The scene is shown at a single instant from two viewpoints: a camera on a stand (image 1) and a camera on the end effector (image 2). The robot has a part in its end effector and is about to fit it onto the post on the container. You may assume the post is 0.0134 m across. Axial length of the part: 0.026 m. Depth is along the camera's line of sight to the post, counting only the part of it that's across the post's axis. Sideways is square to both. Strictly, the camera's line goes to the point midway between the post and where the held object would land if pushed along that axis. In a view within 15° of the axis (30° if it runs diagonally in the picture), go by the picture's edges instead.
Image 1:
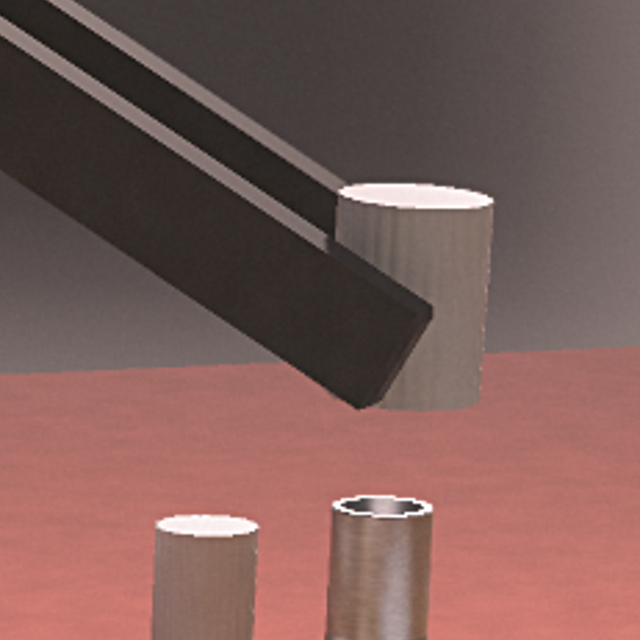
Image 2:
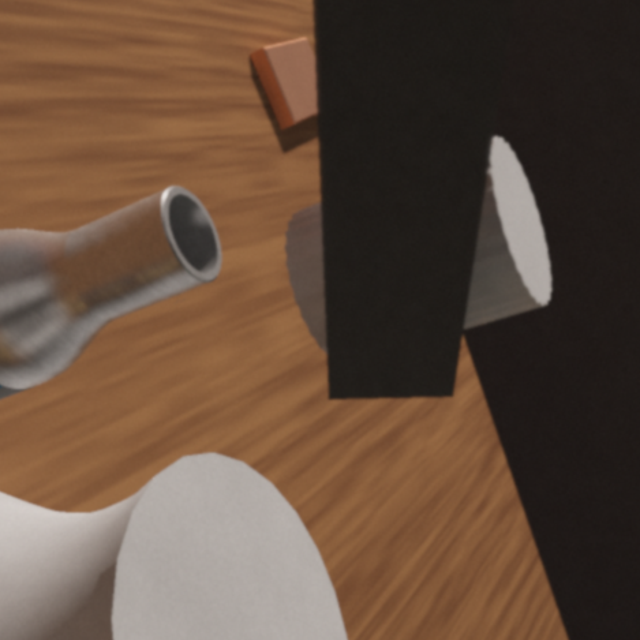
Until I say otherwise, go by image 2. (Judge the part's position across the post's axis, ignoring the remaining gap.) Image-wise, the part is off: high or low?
Low

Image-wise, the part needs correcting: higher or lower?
Higher

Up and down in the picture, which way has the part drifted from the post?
Down

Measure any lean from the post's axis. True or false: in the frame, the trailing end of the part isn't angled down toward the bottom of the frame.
False

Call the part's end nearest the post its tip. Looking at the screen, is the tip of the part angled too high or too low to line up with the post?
Too high

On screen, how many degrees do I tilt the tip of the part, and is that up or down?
2°, down

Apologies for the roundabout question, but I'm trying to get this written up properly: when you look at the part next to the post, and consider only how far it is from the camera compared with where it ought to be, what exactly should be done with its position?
Move it farther from the camera

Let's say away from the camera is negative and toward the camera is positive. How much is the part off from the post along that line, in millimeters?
+4.7 mm
